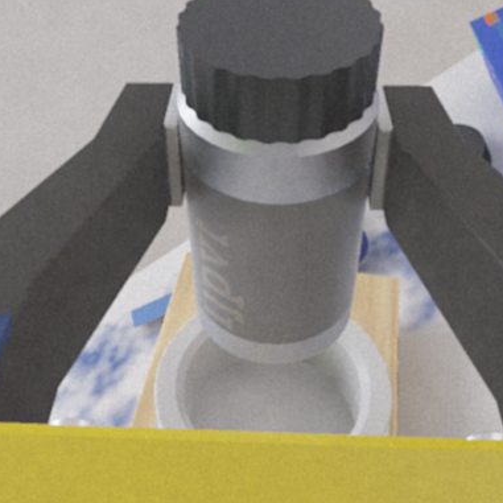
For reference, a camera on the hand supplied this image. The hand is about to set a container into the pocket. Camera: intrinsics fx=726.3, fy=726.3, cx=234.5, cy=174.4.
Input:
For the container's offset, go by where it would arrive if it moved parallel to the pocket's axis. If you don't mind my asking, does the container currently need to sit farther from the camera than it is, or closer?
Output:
closer
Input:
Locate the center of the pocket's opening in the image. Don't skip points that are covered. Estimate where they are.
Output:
(272, 381)
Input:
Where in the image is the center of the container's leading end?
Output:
(273, 302)
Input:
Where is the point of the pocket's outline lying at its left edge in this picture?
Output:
(183, 378)
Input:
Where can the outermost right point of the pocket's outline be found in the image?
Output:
(362, 385)
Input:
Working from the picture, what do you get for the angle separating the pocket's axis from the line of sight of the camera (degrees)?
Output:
33°
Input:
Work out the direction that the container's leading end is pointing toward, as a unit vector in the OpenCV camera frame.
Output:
[0.02, 0.75, 0.66]
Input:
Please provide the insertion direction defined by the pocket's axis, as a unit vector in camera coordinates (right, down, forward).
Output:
[0.02, 0.75, 0.66]
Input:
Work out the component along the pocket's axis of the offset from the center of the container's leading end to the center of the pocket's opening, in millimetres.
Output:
26.1 mm
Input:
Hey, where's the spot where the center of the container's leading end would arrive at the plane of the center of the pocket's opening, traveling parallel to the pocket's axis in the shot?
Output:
(271, 370)
